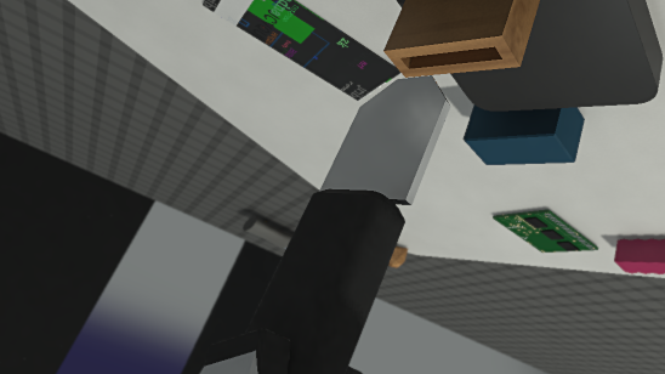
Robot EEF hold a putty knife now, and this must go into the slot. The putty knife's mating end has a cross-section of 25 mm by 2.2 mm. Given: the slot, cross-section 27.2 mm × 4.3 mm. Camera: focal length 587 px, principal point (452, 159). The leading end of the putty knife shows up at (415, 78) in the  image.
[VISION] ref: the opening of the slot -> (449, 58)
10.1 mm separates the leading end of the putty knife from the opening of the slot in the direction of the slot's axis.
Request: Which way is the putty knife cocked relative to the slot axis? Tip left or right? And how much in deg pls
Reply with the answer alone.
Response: right, 2 degrees
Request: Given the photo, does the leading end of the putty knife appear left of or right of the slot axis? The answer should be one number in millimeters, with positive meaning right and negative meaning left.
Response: -5.7
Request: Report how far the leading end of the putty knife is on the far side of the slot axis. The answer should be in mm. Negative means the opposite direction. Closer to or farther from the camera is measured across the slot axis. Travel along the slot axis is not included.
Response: -2.0
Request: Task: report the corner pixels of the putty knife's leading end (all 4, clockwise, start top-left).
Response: (397, 79), (431, 75), (434, 78), (399, 82)
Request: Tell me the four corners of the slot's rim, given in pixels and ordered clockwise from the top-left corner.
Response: (399, 58), (495, 46), (502, 59), (408, 69)
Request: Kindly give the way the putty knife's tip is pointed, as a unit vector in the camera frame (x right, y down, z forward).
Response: [0.31, -0.84, 0.45]
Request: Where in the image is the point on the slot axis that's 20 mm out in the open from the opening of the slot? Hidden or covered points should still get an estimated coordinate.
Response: (423, 127)
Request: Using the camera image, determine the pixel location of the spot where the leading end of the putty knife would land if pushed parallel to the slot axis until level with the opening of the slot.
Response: (428, 45)
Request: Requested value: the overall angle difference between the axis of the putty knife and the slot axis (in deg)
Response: 2 degrees
